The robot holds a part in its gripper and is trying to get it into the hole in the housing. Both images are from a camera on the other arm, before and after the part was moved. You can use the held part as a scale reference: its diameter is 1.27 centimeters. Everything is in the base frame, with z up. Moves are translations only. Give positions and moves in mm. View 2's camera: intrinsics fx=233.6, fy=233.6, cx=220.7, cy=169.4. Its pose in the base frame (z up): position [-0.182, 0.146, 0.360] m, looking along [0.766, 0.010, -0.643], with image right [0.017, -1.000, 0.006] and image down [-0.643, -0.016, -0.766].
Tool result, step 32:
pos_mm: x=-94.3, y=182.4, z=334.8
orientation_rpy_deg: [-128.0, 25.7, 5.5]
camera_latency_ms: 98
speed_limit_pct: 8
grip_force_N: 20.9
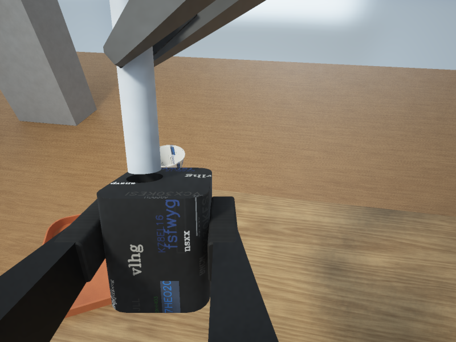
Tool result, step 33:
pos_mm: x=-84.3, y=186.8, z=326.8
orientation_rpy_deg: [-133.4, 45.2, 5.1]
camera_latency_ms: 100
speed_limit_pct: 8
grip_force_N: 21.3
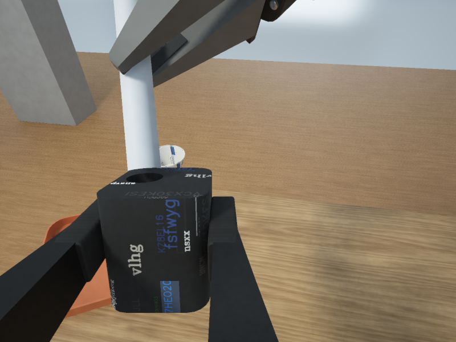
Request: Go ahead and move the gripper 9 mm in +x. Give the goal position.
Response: x=-75.3, y=186.8, z=326.8
